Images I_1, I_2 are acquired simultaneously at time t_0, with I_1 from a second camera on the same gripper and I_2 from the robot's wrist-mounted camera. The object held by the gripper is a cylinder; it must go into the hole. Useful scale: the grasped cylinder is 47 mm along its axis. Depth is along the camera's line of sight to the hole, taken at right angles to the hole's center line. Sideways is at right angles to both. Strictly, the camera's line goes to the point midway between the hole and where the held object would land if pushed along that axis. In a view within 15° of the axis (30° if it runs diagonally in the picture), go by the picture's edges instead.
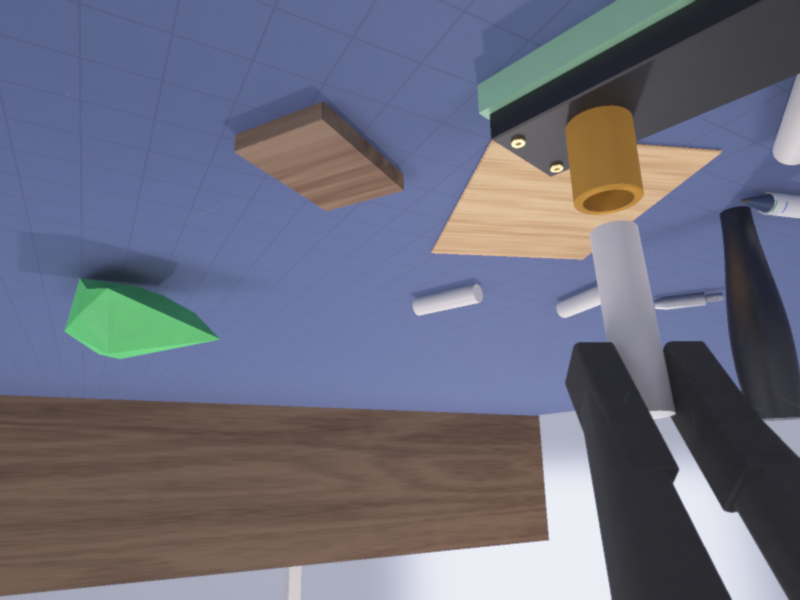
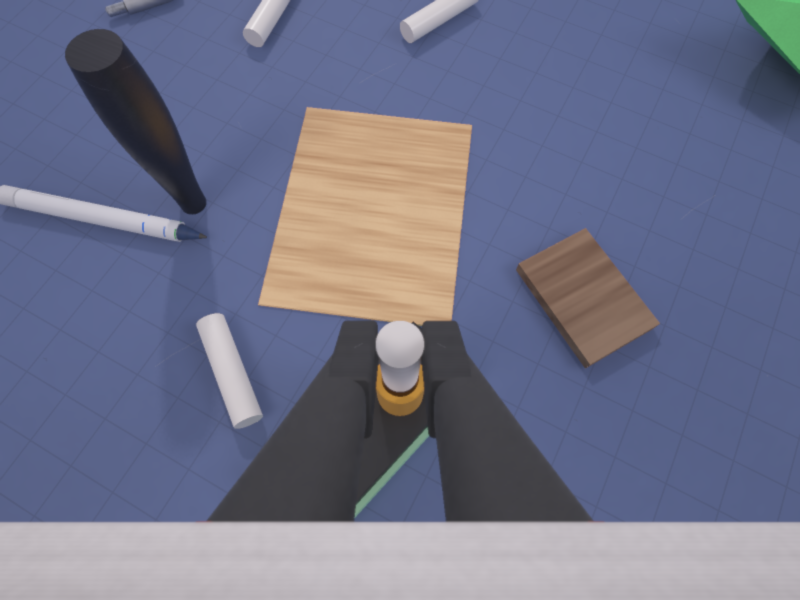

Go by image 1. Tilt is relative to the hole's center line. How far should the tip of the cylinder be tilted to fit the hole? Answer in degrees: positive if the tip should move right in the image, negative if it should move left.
+2°
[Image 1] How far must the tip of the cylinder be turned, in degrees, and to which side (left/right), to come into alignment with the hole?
2 degrees, right
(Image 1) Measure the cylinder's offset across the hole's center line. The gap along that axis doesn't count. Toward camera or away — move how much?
0.7 mm away from the camera.
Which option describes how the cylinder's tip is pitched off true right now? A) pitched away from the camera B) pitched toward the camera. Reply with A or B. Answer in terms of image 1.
A
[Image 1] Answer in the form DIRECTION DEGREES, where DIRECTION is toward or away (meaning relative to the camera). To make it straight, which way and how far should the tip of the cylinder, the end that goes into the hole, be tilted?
toward 5
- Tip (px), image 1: [613, 231]
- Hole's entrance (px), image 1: [608, 201]
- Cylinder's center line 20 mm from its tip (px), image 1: [626, 303]
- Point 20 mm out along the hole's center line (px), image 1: [617, 272]
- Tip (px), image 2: [400, 373]
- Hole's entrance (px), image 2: [400, 378]
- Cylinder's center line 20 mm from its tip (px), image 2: [400, 363]
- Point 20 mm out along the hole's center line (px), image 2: [400, 362]
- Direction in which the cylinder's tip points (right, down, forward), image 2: [0.00, 0.28, 0.96]
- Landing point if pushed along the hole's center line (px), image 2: [400, 380]
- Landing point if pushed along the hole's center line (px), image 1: [609, 199]
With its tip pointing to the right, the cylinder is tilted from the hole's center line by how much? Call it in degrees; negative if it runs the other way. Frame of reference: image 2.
0
